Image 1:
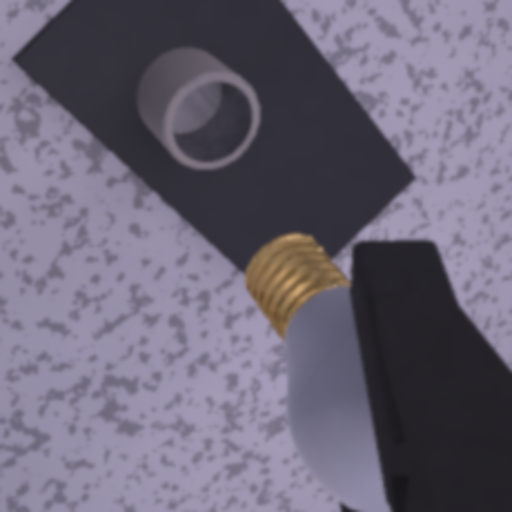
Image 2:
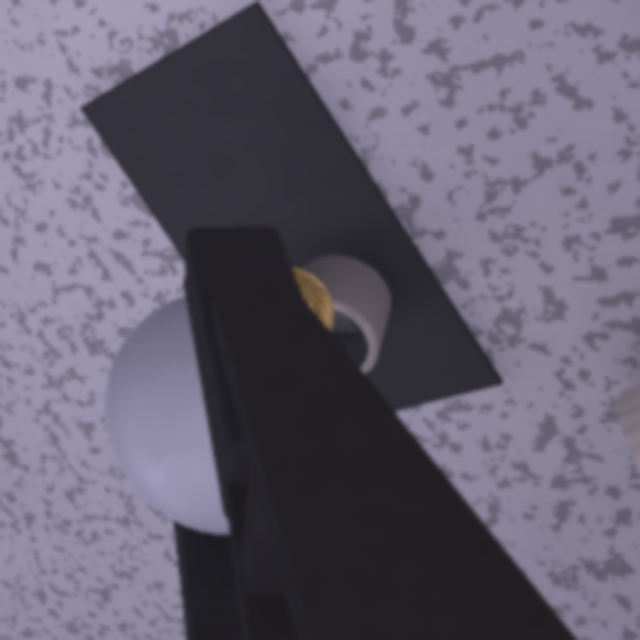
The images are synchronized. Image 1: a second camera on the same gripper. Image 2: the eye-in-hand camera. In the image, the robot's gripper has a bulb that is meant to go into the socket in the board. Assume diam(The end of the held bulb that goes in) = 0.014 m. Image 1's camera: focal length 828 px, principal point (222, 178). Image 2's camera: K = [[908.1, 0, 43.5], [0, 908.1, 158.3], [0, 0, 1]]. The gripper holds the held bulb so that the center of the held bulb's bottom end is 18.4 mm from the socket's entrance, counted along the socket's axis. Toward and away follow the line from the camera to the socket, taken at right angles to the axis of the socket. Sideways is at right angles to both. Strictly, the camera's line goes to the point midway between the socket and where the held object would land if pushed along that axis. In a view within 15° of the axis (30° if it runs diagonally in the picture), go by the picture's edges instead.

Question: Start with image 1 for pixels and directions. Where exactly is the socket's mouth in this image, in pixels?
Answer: (213, 122)

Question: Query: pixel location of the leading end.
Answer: (280, 266)

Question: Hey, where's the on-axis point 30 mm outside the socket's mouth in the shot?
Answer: (294, 198)

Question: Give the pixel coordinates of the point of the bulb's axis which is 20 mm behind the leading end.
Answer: (347, 349)

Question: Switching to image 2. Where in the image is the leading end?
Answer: (289, 306)

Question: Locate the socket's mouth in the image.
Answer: (324, 342)

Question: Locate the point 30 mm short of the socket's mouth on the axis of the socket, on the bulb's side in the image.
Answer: (283, 458)

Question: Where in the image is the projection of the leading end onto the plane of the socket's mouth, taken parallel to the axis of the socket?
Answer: (315, 245)

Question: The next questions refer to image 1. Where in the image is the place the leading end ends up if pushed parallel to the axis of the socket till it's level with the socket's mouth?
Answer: (235, 215)

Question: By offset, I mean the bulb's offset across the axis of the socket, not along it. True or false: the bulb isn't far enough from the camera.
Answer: False

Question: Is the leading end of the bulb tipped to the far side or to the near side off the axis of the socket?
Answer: near side

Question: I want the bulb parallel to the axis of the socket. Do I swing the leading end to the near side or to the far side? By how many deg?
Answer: far side, 9 deg

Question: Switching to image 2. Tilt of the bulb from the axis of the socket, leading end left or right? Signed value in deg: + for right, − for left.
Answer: 5

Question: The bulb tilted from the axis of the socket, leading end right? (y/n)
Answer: yes
